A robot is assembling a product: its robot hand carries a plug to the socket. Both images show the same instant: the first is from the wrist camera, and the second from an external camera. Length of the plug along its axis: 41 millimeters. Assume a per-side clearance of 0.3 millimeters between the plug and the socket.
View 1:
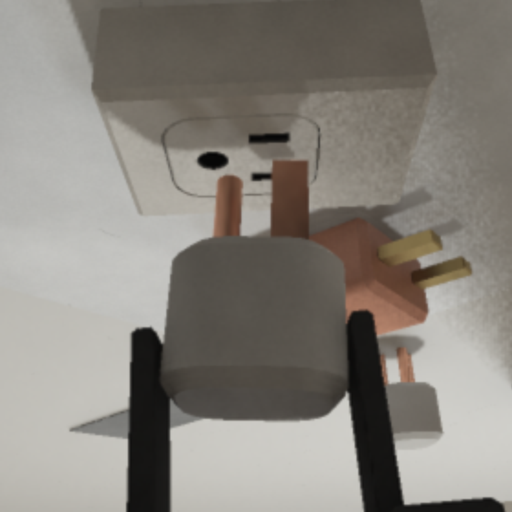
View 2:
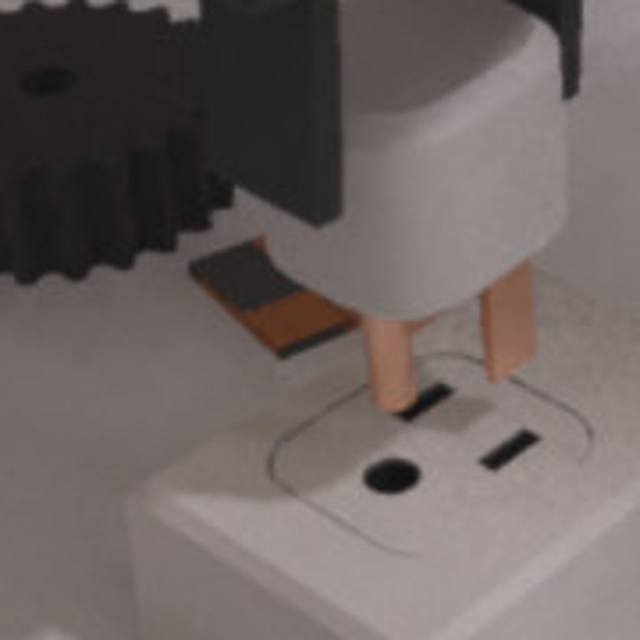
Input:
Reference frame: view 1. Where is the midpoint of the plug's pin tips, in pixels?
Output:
(262, 180)
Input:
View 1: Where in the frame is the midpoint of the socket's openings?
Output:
(243, 159)
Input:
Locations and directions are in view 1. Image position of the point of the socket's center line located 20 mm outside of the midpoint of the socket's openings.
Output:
(246, 252)
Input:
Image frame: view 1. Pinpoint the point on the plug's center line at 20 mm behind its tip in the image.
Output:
(258, 280)
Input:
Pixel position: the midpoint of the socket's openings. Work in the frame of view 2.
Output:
(432, 448)
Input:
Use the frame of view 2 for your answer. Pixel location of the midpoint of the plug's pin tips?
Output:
(434, 371)
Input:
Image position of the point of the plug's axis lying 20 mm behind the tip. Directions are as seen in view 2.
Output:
(419, 218)
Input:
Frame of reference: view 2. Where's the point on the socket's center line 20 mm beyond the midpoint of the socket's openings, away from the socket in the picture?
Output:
(426, 292)
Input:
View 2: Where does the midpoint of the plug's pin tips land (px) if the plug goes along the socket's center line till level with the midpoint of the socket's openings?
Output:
(435, 422)
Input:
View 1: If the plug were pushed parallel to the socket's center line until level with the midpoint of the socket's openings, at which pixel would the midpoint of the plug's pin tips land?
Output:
(260, 149)
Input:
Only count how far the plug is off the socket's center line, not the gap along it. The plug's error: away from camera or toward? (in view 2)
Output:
Away from the camera.
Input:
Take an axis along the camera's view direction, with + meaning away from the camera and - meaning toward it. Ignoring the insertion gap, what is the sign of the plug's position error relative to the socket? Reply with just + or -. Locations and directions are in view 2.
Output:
+
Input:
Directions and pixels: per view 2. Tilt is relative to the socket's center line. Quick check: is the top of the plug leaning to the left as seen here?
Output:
Yes.
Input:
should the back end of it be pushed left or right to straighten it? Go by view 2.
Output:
right
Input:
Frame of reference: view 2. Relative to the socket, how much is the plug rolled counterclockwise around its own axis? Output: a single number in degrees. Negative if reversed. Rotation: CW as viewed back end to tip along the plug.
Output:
0
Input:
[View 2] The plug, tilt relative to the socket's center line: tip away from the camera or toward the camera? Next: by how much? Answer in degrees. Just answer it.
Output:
3 degrees away
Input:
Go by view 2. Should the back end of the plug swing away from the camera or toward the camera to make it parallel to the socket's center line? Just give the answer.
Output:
away
